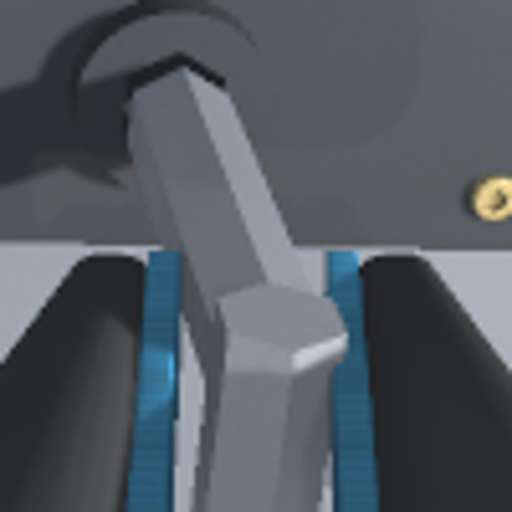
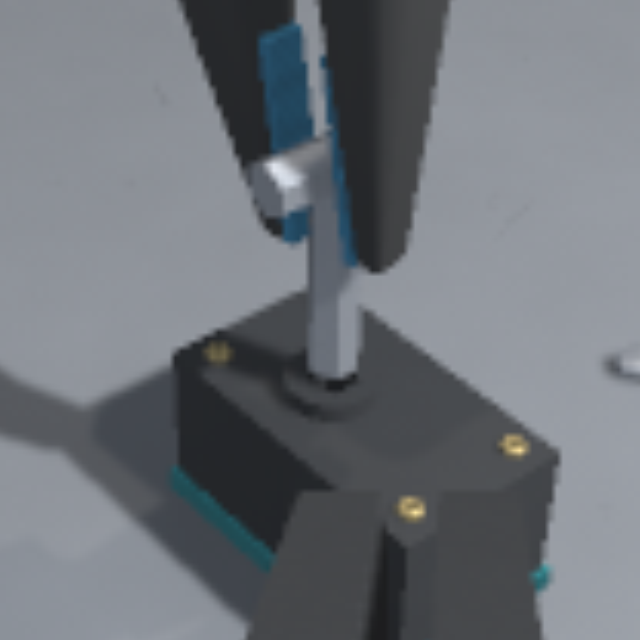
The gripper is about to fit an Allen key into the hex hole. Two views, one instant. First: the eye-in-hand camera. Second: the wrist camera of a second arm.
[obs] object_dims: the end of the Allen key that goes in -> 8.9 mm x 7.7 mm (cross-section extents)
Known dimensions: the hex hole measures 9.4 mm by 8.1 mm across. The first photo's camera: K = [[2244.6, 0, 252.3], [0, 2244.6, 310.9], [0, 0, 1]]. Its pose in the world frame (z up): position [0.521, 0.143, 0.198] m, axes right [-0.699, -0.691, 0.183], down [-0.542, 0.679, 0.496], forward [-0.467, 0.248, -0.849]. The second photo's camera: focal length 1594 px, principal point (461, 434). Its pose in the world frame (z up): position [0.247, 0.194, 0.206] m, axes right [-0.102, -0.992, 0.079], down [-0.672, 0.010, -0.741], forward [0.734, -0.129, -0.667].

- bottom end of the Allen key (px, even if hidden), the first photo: (176, 115)
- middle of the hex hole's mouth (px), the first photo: (173, 104)
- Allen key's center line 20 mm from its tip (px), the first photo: (220, 233)
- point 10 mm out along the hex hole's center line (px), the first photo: (193, 159)
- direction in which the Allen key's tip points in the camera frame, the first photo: [-0.19, -0.50, 0.85]
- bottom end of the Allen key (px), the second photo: (331, 364)
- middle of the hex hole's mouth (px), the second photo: (332, 374)
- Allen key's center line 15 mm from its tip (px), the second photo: (334, 291)
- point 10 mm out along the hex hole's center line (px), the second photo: (333, 326)
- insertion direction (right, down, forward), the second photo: [-0.08, 0.74, 0.67]
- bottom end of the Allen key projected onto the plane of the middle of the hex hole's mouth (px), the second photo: (331, 374)
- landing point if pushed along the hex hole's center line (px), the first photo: (172, 104)
